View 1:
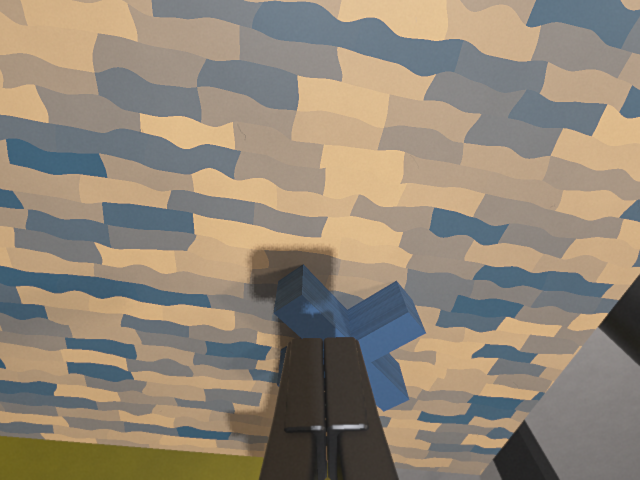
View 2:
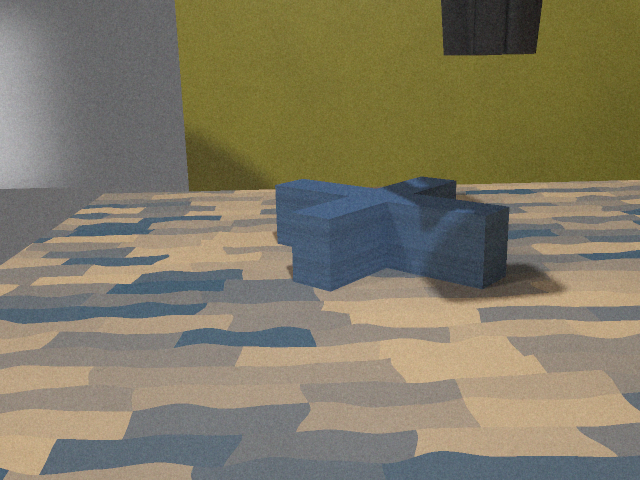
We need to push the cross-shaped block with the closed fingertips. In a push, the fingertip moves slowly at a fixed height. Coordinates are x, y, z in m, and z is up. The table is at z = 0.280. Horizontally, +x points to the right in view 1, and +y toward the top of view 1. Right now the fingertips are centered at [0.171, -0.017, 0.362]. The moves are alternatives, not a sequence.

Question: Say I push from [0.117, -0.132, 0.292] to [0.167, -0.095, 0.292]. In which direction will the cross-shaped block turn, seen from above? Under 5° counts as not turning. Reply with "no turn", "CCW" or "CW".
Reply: no turn

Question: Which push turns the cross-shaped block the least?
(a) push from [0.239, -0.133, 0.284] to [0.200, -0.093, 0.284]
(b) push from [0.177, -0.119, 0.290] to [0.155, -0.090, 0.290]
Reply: (a)

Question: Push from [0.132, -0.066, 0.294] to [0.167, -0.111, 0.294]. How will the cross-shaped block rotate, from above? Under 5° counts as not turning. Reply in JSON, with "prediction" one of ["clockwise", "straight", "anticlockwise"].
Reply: {"prediction": "anticlockwise"}

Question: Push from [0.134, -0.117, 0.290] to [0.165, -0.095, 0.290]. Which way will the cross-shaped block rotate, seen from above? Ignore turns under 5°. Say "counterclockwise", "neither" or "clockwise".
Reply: neither

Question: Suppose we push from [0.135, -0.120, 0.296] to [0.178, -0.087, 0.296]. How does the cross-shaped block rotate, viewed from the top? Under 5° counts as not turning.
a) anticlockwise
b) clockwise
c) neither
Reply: c

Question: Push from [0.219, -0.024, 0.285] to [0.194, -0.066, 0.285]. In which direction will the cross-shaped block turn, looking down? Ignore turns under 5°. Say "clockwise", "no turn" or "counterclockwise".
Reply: clockwise
